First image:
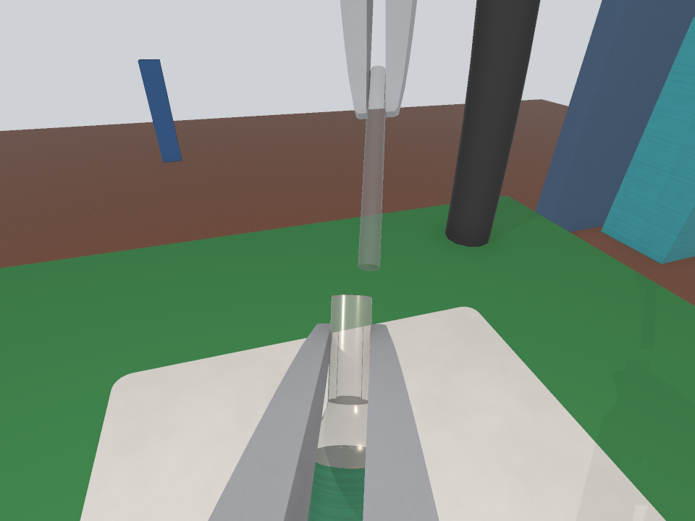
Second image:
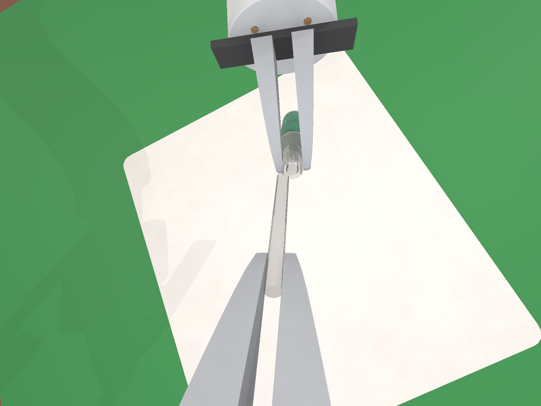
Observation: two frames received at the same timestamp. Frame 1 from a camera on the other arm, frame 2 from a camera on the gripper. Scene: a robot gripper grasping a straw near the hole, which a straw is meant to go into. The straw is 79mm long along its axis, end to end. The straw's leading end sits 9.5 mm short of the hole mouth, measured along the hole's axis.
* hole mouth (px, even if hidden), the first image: (351, 297)
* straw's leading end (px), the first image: (368, 267)
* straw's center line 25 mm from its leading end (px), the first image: (372, 197)
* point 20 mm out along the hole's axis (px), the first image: (353, 235)
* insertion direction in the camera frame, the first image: [-0.03, 0.98, -0.18]
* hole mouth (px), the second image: (292, 169)
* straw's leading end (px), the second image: (283, 177)
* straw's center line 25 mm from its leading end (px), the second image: (280, 203)
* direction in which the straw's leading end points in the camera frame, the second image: [0.08, -0.60, 0.80]
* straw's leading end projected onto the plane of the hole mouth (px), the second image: (283, 170)
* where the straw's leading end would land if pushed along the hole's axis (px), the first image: (368, 297)
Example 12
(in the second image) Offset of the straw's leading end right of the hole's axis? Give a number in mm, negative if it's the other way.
-5
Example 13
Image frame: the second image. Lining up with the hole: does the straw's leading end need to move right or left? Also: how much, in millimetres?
right, 5 mm
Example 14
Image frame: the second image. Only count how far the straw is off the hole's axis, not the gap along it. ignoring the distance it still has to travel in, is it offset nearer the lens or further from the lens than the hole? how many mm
further from the lens, 1 mm
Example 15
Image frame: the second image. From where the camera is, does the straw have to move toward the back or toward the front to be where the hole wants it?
front
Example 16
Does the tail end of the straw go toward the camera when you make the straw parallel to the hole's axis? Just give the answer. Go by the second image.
yes
